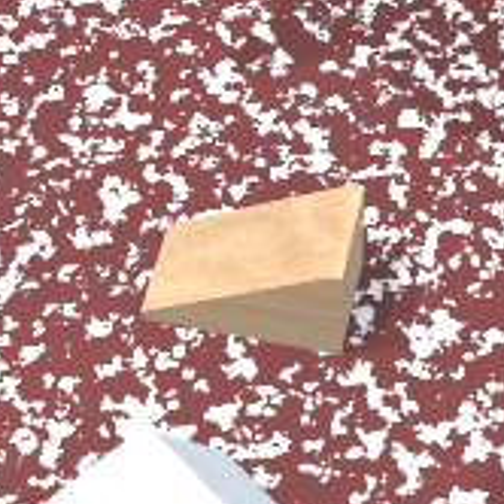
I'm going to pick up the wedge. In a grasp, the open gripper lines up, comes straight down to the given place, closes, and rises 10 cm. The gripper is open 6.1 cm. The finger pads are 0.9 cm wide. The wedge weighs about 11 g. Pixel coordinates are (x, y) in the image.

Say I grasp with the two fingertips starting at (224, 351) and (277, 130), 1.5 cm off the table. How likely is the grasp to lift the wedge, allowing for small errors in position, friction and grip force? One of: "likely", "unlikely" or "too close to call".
too close to call
